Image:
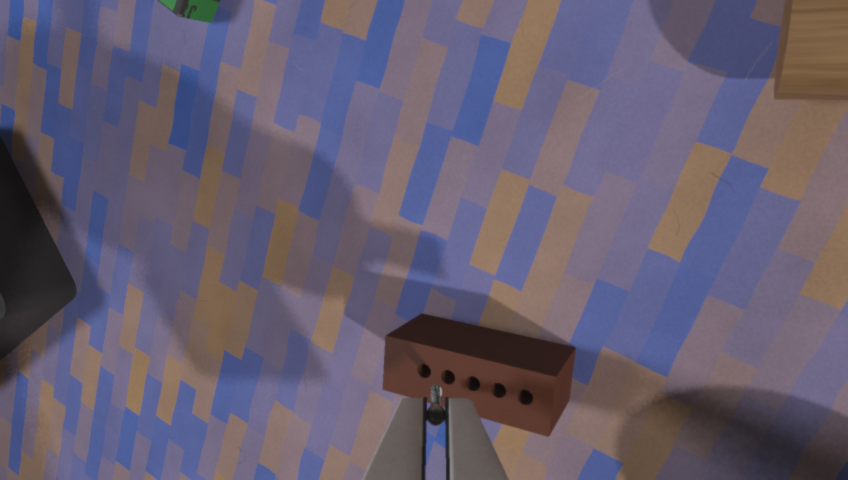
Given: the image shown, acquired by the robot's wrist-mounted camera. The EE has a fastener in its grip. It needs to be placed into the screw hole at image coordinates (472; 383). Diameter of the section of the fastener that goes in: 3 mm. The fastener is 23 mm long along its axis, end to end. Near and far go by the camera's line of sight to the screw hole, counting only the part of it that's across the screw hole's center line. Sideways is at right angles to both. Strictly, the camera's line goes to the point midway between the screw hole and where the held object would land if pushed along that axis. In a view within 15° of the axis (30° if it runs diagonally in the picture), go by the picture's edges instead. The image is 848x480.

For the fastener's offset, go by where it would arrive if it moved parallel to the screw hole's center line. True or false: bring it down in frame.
True
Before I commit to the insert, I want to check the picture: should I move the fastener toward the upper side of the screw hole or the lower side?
Move it toward the lower side in the picture.
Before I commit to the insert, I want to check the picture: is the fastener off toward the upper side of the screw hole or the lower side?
It's off toward the upper side in the picture.
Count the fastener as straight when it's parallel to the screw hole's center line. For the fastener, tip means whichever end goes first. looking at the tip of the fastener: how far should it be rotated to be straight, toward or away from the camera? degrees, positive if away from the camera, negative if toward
-21.5°
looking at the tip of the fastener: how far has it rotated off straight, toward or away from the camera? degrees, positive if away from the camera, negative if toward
+21.5°
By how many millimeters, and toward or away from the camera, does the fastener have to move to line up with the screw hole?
6 mm toward the camera.
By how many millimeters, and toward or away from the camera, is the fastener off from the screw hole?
6 mm away from the camera.
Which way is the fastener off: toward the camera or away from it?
Away from the camera, 6 mm.
